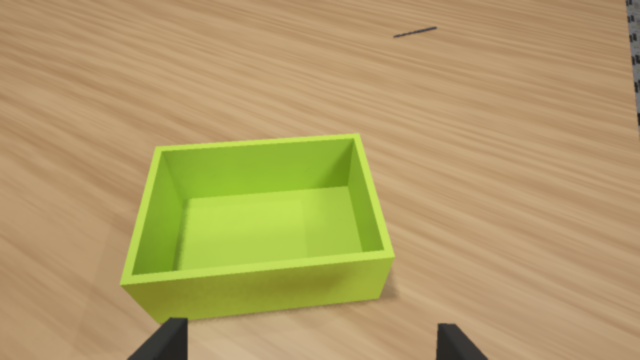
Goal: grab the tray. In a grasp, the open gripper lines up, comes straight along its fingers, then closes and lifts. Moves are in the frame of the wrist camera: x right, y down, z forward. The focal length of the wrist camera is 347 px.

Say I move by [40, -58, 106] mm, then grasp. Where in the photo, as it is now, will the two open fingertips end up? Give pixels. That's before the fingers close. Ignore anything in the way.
[315, 174] and [442, 177]

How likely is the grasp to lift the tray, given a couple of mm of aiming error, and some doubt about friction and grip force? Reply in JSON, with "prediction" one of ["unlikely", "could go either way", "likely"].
{"prediction": "likely"}
